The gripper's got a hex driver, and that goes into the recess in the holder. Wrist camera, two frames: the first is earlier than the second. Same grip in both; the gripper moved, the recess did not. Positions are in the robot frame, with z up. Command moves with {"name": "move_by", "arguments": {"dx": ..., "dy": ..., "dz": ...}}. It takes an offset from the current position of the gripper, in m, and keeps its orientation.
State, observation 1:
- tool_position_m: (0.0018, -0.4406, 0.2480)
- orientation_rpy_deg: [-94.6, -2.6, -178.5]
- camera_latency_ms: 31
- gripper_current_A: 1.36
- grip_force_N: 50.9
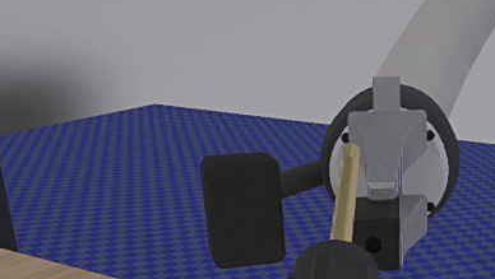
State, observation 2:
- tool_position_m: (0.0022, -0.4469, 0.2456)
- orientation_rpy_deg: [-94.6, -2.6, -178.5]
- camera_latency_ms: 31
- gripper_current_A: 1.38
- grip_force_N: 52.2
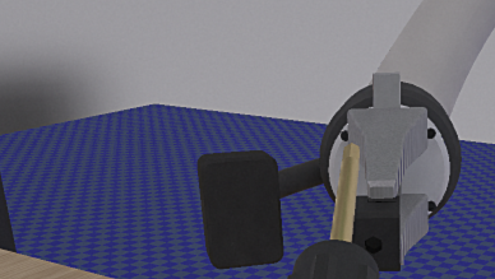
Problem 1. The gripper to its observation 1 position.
{"name": "move_by", "arguments": {"dx": -0.0004, "dy": 0.0063, "dz": 0.0024}}

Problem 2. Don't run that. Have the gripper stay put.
{"name": "move_by", "arguments": {"dx": 0.0000, "dy": 0.0000, "dz": 0.0000}}
